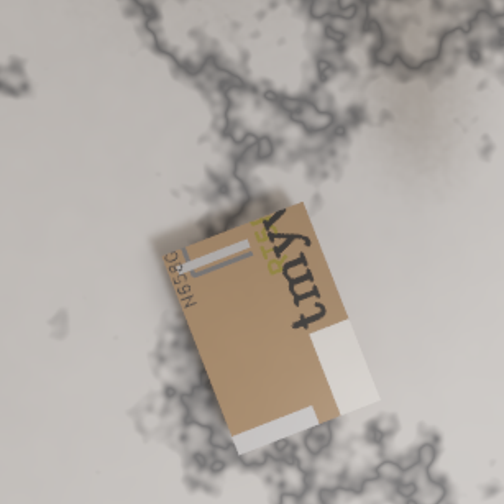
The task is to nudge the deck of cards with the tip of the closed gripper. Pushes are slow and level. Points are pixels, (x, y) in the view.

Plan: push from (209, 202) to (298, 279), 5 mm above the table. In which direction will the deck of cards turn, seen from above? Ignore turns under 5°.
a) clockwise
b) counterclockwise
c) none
a
